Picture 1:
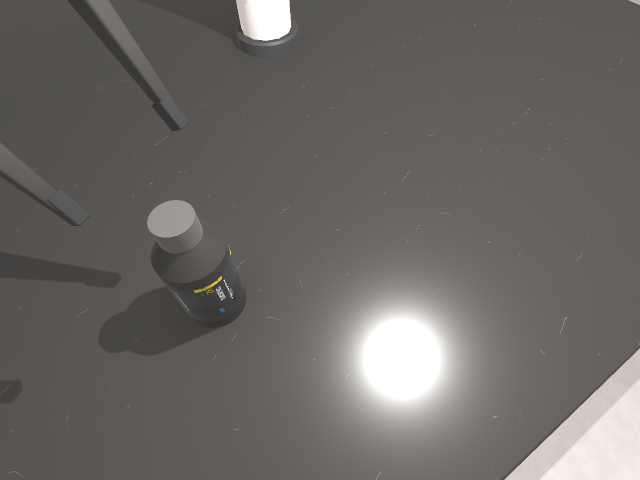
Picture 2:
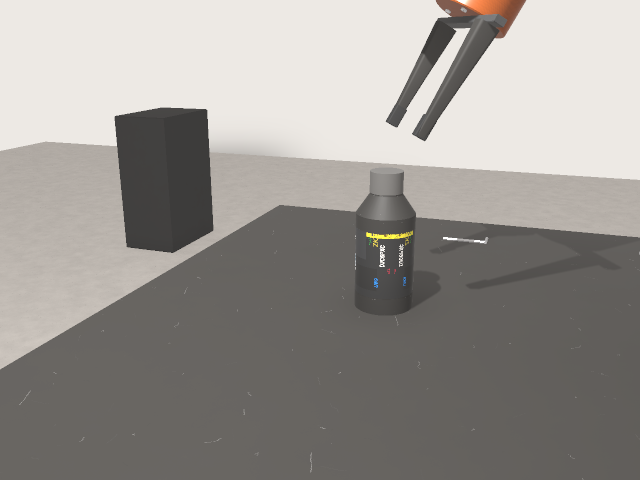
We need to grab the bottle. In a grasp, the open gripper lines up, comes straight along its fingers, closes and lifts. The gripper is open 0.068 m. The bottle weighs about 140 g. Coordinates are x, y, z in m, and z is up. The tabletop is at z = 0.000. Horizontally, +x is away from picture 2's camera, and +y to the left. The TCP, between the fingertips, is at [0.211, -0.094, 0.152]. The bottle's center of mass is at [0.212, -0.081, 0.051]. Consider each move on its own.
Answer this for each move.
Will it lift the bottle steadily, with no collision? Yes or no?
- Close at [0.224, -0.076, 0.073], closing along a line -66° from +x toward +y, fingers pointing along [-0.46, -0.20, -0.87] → Yes
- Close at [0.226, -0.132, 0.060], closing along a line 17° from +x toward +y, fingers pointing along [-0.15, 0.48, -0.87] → No
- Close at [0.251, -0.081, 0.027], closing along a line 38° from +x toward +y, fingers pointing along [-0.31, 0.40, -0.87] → No
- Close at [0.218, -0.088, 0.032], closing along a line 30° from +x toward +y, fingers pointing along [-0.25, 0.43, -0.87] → Yes
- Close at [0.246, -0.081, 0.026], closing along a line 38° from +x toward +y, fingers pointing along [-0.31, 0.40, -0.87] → No
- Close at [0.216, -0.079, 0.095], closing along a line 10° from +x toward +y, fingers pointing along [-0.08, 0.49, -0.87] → Yes
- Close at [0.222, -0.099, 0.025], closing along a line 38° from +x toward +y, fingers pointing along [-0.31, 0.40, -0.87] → No
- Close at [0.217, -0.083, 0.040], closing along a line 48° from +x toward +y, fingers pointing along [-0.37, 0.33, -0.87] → Yes
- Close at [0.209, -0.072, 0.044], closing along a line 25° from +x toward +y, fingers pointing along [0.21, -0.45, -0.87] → Yes
